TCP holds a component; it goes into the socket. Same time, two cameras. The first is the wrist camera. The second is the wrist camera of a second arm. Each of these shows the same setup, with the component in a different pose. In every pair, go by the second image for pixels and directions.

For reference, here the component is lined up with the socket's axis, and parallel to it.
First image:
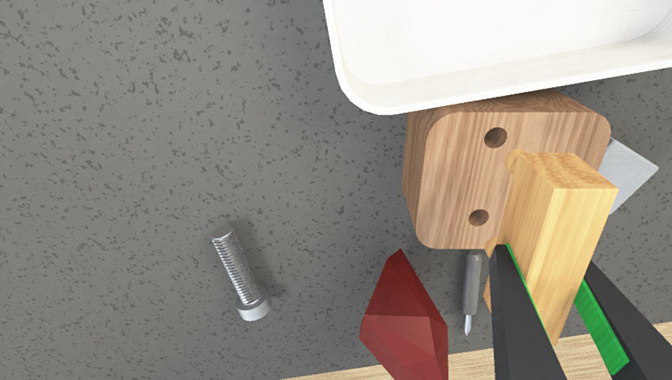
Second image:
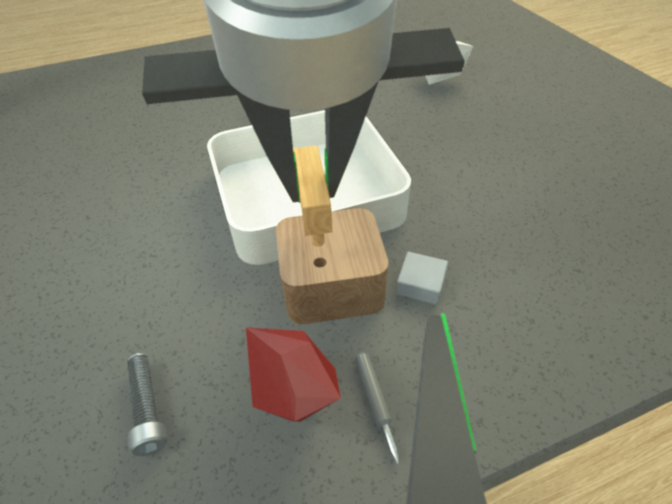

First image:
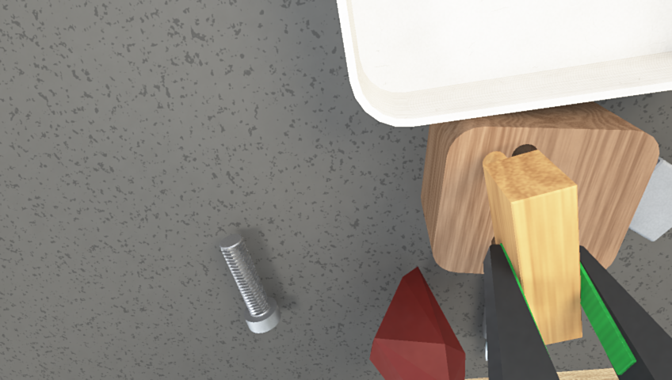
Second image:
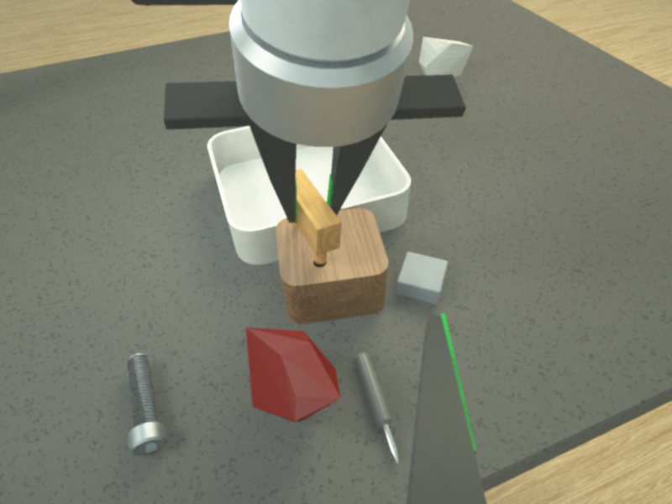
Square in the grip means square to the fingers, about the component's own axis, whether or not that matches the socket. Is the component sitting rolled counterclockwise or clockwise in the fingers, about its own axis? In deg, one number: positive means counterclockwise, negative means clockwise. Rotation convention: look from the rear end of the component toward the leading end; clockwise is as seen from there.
18

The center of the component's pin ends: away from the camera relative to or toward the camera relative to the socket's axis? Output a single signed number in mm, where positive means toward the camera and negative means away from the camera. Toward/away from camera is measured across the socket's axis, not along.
1

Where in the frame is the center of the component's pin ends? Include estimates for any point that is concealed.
[308, 241]

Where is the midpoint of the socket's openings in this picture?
[316, 242]

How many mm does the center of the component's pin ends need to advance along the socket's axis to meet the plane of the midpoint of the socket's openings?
2 mm

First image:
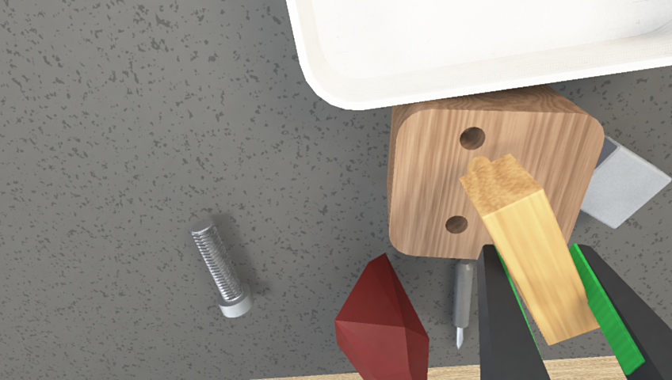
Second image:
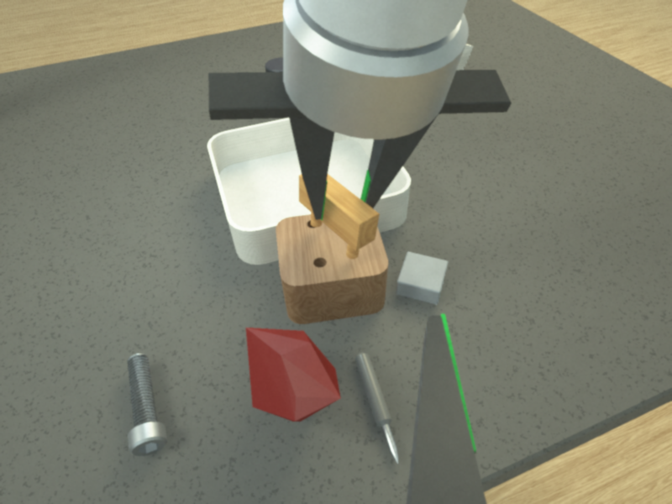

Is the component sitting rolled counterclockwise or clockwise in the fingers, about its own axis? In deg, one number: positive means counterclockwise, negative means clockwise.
32

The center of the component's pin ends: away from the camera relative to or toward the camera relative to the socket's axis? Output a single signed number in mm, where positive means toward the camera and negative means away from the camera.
3

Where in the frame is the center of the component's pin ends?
[333, 239]

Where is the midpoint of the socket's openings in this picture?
[316, 242]

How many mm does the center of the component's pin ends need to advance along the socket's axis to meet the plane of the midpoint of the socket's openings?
5 mm

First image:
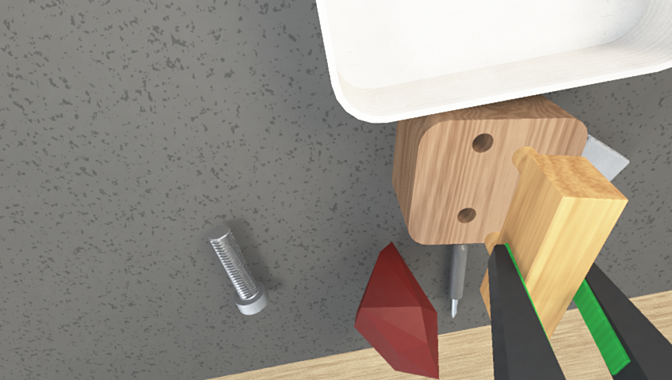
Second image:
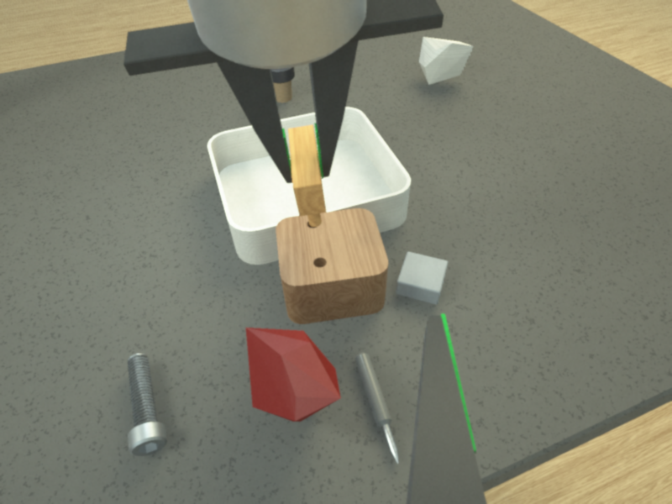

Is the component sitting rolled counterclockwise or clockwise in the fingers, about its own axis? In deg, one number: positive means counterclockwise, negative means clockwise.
-3

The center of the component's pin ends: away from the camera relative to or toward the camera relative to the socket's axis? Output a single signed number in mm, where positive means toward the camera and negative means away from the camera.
-8

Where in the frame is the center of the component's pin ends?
[313, 202]

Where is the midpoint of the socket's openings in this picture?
[316, 242]

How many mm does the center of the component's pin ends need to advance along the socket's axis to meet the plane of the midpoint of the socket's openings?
26 mm

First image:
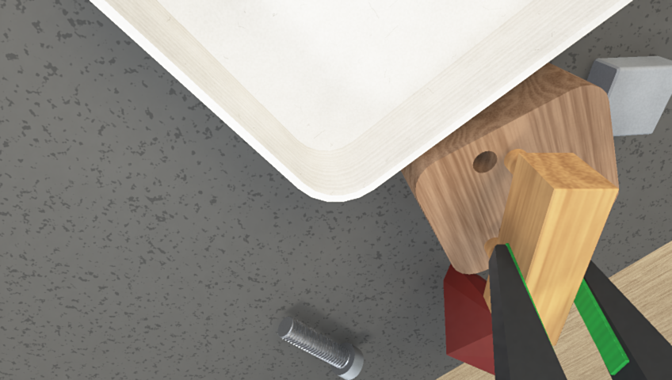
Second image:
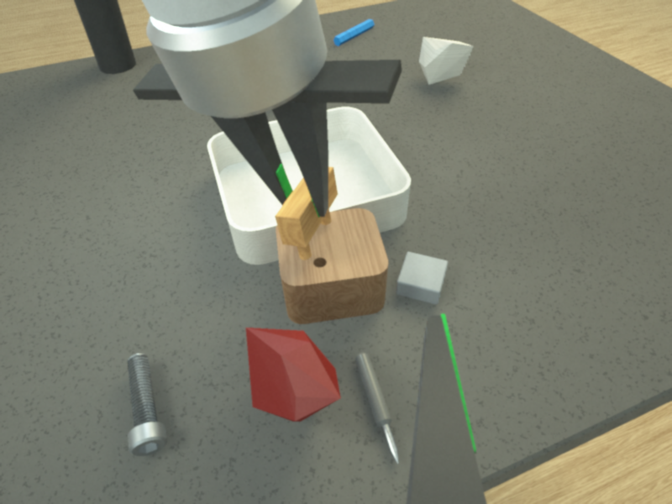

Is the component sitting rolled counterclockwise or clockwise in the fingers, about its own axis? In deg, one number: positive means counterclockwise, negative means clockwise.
0

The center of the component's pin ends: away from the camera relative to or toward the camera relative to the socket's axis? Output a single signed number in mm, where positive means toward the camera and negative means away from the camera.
0

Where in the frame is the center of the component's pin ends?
[316, 238]

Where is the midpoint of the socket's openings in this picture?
[316, 242]

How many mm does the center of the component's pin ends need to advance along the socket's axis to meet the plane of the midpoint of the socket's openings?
4 mm
